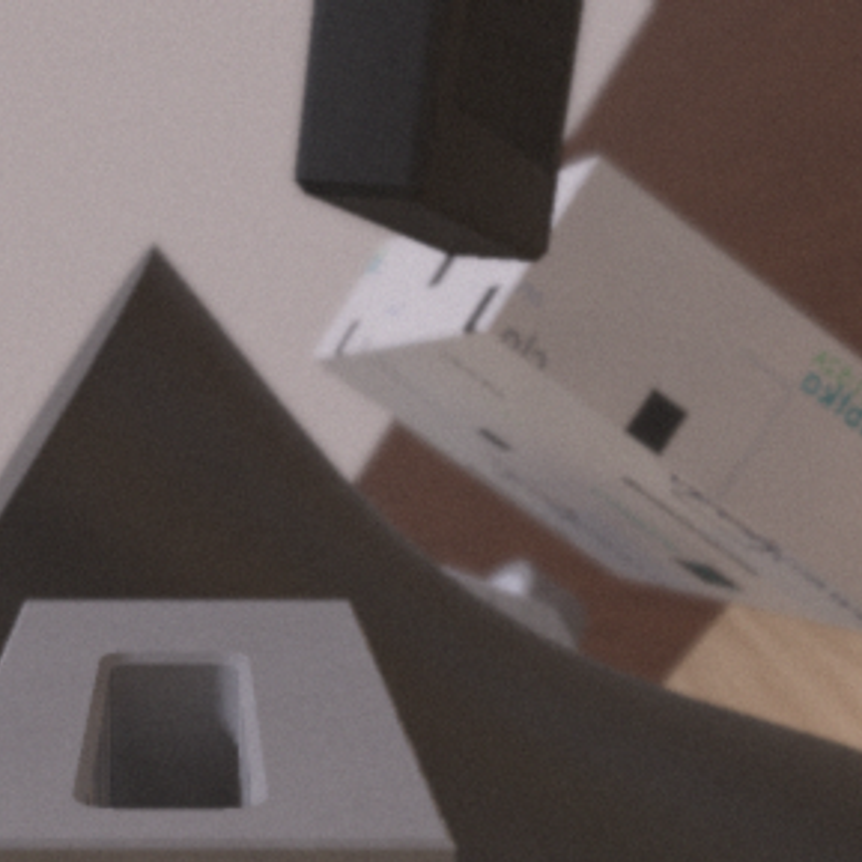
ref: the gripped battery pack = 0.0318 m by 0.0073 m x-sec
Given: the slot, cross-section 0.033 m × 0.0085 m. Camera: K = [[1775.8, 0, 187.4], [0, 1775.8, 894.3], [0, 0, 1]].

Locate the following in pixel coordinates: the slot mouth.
[172, 717]
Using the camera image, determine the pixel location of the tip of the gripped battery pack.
[433, 232]
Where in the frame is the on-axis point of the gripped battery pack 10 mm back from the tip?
[458, 47]
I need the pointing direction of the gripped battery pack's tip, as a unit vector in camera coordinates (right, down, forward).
[-0.10, 0.96, 0.27]
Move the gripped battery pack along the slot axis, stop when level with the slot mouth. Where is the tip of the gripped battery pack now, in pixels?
[413, 675]
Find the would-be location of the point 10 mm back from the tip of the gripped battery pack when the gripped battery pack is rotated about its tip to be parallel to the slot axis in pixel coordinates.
[442, 44]
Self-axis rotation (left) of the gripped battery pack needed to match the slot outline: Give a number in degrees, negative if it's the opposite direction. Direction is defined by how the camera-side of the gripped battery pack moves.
-23
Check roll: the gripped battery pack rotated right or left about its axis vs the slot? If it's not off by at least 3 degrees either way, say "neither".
left
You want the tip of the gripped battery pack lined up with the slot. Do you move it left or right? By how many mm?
14.6 mm left
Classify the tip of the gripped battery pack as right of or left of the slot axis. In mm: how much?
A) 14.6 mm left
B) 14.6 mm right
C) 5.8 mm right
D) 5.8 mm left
B
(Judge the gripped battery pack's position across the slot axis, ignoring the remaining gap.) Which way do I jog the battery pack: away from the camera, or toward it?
toward
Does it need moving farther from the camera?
No.
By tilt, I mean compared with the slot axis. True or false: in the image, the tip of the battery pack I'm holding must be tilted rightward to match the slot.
True
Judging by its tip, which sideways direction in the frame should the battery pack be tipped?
Right
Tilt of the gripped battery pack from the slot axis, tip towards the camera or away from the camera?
towards
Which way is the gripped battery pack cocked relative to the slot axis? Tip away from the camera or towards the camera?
towards
